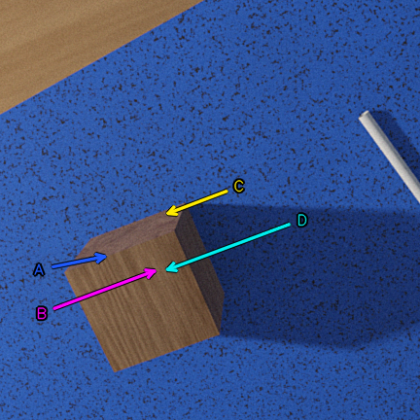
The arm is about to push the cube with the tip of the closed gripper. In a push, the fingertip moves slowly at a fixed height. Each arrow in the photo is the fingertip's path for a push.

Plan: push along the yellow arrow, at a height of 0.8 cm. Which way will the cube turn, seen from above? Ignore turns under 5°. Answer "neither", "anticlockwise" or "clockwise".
anticlockwise
